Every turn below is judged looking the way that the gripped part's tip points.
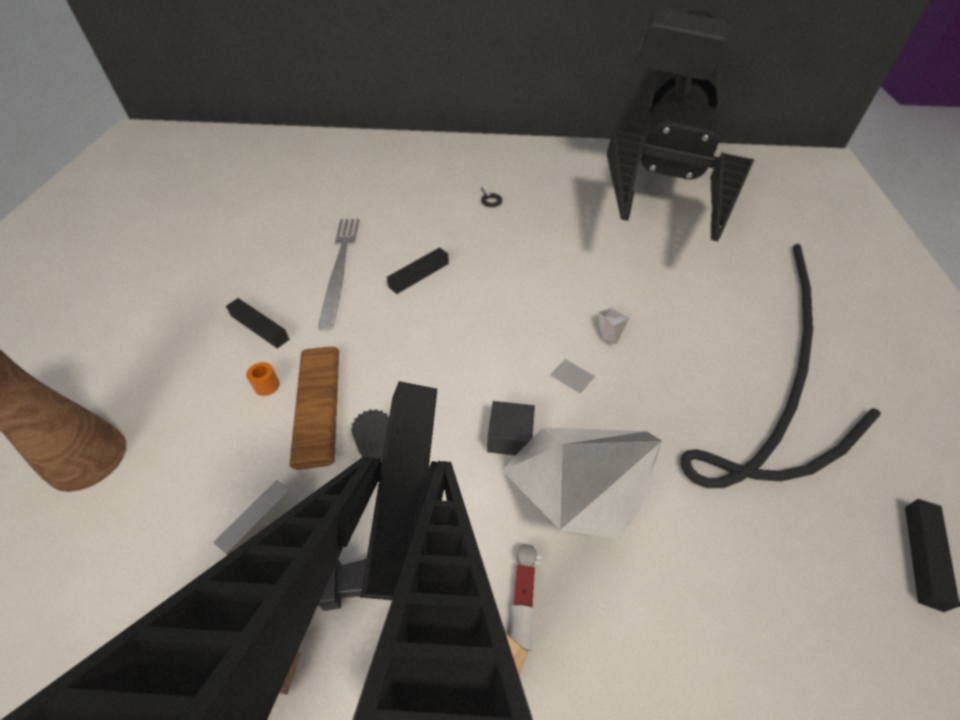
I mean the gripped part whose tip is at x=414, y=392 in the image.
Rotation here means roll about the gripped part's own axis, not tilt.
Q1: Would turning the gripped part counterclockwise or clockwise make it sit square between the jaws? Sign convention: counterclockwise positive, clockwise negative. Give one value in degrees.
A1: 19
